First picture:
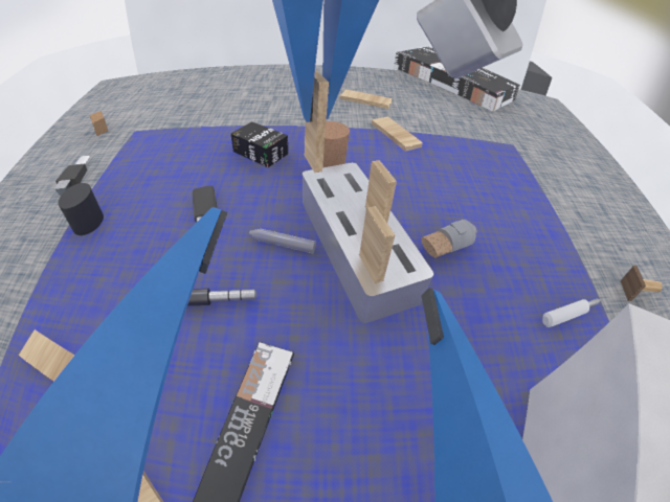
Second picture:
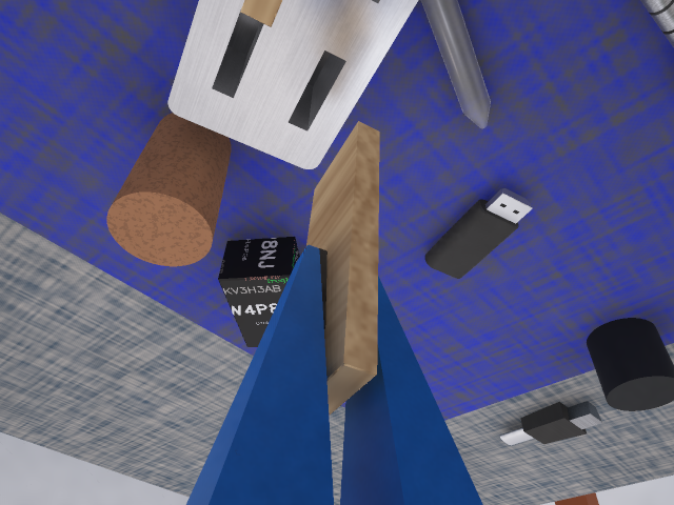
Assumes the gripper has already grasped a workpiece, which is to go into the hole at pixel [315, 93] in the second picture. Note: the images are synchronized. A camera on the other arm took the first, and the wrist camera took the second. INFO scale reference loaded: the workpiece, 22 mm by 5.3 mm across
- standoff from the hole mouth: 22.4 mm
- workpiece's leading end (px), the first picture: [313, 163]
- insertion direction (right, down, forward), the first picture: [-0.05, 0.66, 0.75]
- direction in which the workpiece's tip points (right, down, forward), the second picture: [0.06, -0.72, 0.69]
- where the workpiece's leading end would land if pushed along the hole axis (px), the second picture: [346, 109]
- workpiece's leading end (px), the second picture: [345, 161]
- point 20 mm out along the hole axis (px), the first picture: [326, 164]

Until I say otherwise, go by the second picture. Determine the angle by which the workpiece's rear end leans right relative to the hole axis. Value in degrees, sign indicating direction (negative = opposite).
-1.9

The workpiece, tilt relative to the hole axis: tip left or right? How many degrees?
1.9° right
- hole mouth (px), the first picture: [325, 187]
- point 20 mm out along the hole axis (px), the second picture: [310, 138]

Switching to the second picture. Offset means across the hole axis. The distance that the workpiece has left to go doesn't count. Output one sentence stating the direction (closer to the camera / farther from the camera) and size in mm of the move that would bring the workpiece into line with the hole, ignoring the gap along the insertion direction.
Move it 4.0 mm closer to the camera.

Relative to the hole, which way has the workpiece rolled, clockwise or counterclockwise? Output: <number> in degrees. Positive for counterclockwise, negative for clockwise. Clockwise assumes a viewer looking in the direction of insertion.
-0.4
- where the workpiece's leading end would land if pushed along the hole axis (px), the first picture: [312, 189]
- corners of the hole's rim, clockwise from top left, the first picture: [316, 179], [323, 177], [335, 196], [327, 198]
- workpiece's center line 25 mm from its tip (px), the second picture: [338, 236]

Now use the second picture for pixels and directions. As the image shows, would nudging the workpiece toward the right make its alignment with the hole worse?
Yes

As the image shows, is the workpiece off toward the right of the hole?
Yes

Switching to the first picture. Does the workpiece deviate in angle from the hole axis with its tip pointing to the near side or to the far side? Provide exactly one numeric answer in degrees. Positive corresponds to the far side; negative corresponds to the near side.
-1.3
